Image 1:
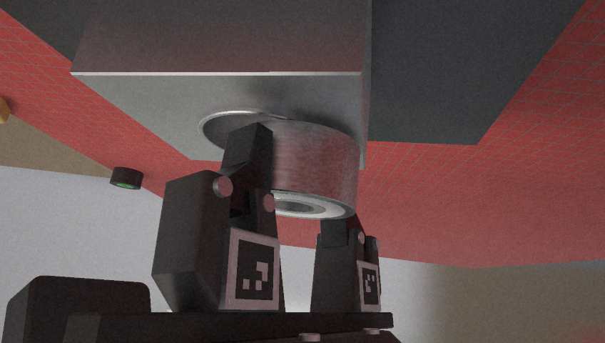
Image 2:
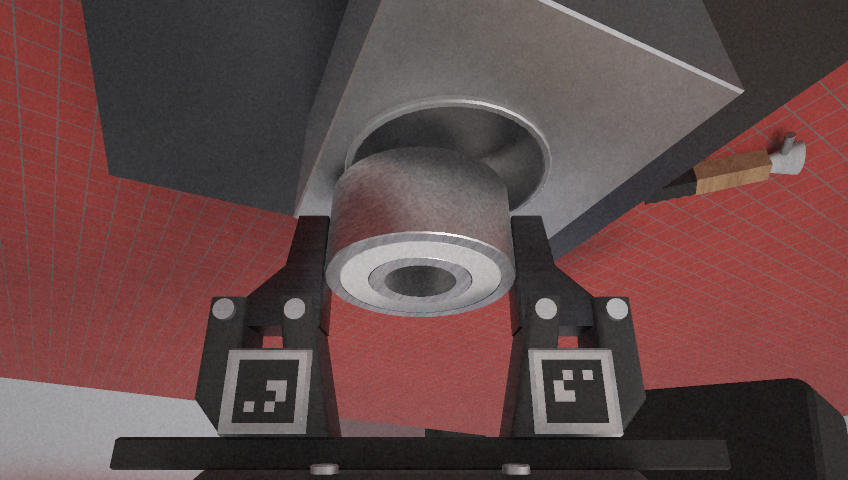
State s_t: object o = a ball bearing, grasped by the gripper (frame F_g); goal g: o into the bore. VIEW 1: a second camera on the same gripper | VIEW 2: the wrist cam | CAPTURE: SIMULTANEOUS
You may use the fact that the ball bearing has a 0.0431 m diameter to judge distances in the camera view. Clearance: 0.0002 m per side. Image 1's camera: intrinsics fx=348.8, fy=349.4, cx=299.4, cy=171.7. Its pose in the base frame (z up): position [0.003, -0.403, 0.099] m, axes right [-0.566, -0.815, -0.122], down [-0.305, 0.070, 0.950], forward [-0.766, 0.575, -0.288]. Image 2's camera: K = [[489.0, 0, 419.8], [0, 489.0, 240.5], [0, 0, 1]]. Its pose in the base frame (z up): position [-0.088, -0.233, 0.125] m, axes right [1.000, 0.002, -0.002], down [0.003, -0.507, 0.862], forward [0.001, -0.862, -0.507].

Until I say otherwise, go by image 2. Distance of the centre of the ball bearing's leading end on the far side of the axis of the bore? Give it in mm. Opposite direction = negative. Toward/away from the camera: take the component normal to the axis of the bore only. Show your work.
Image 2: leading end at [420, 204], bore at [447, 177]
Image 1: leading end at [298, 147], bore at [265, 143]
Let g be the gap along the axis, d the offset away from image 2's camera, and s the offset to the right in image 2
s ≈ -6.5 mm
In image 2 it looks 6.4 mm out along the axis: 0.79 g + 0.61 d + 0.02 s = 6.4
In image 1 it looks -0.6 mm out along the axis: 0.94 g - 0.25 d - 0.25 s = -0.6
Solving: g = 0.4 mm, d = 10.2 mm
Final answer: 10.2
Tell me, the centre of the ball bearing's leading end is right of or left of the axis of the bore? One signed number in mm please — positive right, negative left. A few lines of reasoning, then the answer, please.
Leading end at [420, 204], bore at [447, 177]
Gap along the axis ≈ 0.4 mm
Pushed straight in, it lands at [420, 203]
Its miss has a component of 27.3 px left
Scale that way ≈ 4.17 px/mm
Offset = 27.3 / 4.17 = 6.5 mm
Final answer: -6.5
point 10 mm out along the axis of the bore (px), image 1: [260, 169]
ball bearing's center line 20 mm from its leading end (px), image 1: [291, 202]
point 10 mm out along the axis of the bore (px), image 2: [448, 213]
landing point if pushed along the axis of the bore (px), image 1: [298, 146]
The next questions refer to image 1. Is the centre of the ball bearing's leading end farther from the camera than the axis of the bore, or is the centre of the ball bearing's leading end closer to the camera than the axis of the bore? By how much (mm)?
closer, 2.1 mm
